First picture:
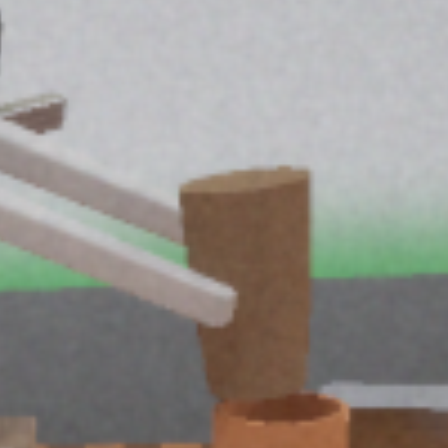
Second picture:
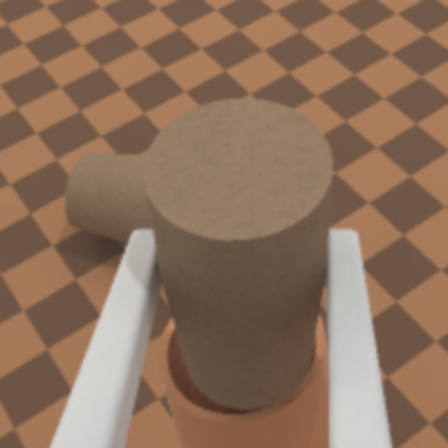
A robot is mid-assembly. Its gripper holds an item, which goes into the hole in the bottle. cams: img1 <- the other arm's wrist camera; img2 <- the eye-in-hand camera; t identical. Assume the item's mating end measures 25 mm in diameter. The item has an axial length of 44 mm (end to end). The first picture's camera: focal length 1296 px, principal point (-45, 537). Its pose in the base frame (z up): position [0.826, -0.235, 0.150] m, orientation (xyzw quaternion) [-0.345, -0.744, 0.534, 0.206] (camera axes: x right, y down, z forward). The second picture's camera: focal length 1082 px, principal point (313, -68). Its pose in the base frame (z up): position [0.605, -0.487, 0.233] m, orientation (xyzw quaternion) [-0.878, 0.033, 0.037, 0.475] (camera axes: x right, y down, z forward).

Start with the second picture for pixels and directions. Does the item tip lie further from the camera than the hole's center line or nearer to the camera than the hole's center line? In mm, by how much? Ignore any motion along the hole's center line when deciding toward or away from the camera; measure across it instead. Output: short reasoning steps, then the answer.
The second picture: tip at (249, 350), hole at (241, 345)
The first picture: tip at (256, 385), hole at (280, 406)
Let g be the gap along the axis, d the offset away from the second picture's camera, and s the offset to the right in the second picture
s ≈ 1.0 mm
In the second picture it looks -1.1 mm out along the axis: 0.6 g + 0.8 d = -1.1
In the first picture it looks 4.6 mm out along the axis: 0.97 g - 0.08 d - 0.24 s = 4.6
Solving: g = 4.6 mm, d = -4.8 mm
=> nearer, 4.8 mm
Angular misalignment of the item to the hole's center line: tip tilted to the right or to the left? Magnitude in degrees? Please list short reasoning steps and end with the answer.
Tip at (249, 350)
30 mm back along its center line: (242, 228)
If it were straight, that would be at (223, 224)
The difference has a component of 17.7 px to the right
At about 6.83 px/mm, that's 17.7 / 6.83 = 2.6 mm
Its tail end leans asin(2.6 / 30) = 5° that way, so its tip points to the left
=> left, 5 deg
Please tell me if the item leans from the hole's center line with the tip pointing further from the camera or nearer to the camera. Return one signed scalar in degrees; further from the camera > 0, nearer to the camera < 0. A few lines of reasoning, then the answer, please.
If it were straight, the item would be seen about 37° from end-on
It's seen about 34° from end-on
Its tail end leans 37 - 34 = 3° nearer to the camera, so its tip points further from the camera
=> +3
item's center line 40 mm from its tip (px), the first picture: (245, 198)
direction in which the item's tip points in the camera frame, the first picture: [0.15, 0.91, 0.39]
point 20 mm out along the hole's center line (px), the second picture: (225, 266)
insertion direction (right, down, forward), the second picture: [0.10, 0.83, 0.55]
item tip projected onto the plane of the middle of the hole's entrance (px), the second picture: (252, 368)
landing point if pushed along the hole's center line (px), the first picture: (256, 406)
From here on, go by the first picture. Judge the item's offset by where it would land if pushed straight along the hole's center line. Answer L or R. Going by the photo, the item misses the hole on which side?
L
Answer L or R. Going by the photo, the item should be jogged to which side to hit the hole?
R
